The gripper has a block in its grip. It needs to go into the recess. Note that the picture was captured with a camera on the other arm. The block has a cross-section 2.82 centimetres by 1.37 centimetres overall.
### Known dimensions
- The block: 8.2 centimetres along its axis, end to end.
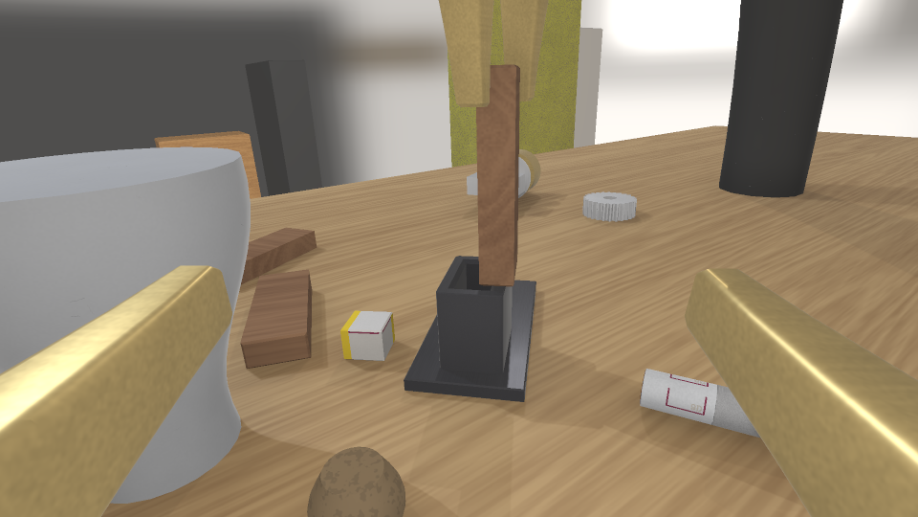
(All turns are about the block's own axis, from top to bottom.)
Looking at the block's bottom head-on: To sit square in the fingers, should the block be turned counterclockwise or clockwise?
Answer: Counterclockwise
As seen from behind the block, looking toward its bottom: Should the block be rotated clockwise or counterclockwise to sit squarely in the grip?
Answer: Clockwise
